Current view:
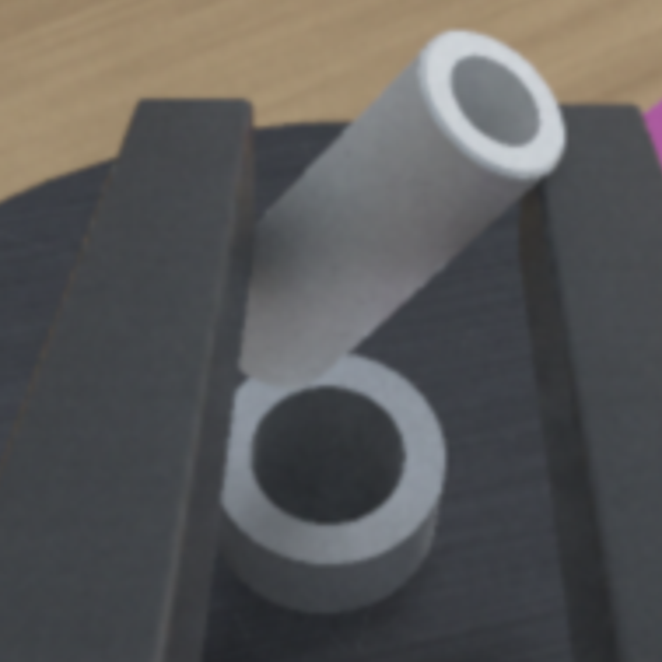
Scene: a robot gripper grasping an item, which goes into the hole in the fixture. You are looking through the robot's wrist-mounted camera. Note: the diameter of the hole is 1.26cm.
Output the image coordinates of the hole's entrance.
(327, 453)
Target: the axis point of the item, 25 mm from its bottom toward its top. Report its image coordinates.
(454, 139)
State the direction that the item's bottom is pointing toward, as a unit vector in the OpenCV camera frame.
[-0.53, 0.59, 0.61]
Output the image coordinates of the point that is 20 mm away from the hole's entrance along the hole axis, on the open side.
(338, 313)
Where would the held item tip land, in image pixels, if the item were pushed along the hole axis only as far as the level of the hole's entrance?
(267, 432)
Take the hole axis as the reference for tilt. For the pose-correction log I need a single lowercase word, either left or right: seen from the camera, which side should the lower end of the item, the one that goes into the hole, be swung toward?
right
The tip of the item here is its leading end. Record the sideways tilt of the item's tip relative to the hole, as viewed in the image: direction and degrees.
Left, 28°
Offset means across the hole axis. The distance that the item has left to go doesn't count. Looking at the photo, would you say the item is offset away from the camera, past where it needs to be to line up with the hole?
Yes
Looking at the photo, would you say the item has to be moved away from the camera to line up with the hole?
No
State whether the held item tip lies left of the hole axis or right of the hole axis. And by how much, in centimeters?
left, 0.49 cm
